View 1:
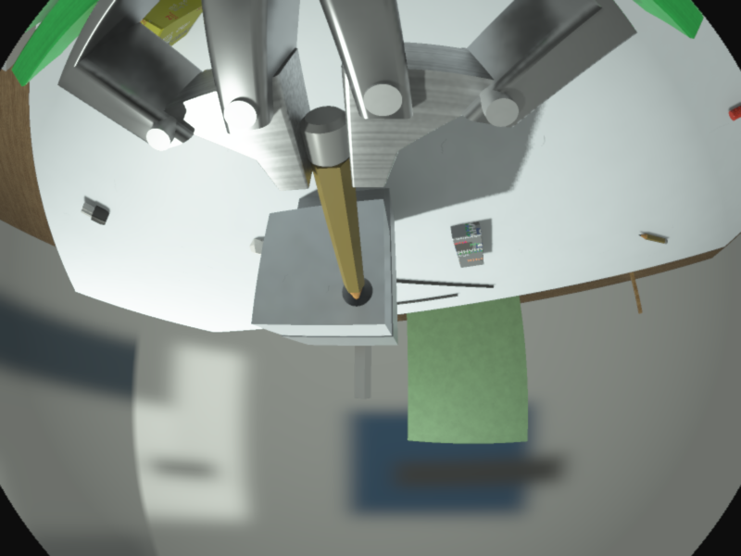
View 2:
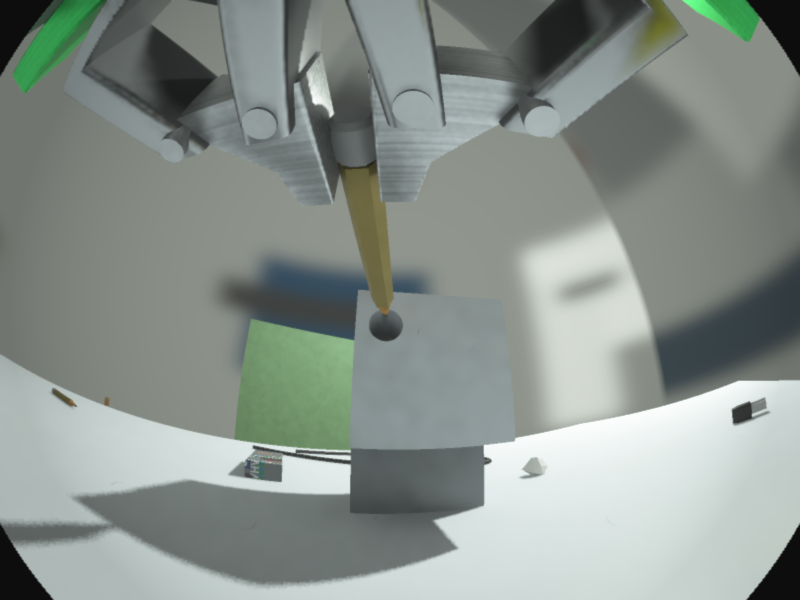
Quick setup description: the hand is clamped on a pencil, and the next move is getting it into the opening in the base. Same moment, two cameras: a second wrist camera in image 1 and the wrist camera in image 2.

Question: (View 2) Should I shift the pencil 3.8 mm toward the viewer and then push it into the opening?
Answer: No. Swing the pencil's rear end 8° to the right and 4° away from the viewer, pivoting on its leading end. Then make that move, and slide it straight in.
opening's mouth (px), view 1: [357, 291]
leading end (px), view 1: [357, 299]
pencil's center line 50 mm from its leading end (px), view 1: [346, 241]
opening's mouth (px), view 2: [385, 324]
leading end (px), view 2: [385, 315]
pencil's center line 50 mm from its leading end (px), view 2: [374, 250]
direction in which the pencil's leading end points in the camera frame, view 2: [0.02, 0.39, 0.92]
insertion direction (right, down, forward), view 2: [-0.13, 0.43, 0.89]
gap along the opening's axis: 0.2 mm
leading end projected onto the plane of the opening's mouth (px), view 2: [385, 316]
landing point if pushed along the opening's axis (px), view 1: [357, 299]

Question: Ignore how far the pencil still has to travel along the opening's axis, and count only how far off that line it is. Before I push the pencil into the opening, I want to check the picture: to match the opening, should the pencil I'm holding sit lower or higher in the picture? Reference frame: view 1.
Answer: higher

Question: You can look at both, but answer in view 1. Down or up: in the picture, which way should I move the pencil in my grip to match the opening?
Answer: up
